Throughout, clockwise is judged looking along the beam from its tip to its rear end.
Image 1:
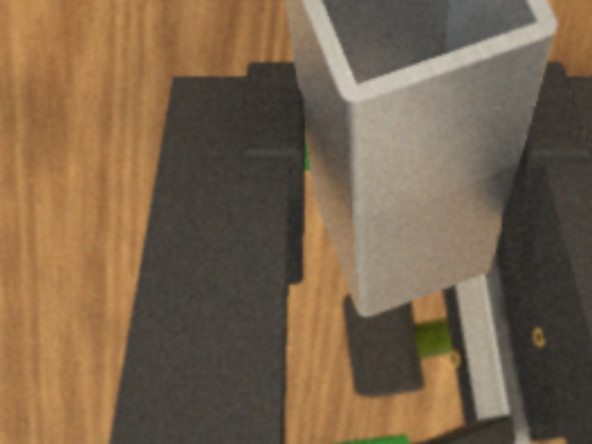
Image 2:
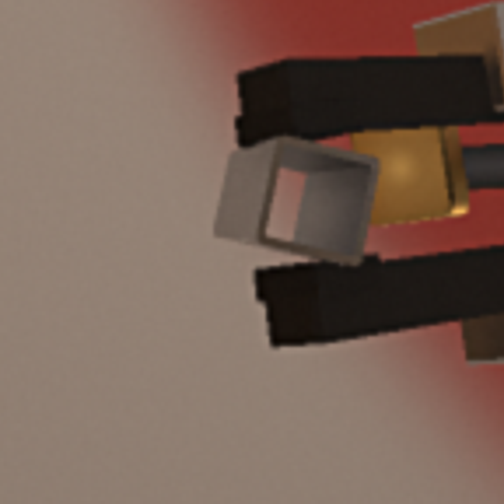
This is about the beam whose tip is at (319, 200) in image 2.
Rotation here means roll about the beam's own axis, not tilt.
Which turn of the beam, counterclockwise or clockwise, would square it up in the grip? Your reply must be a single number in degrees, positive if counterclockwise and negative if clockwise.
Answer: 19.5

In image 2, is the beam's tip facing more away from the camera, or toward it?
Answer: Toward
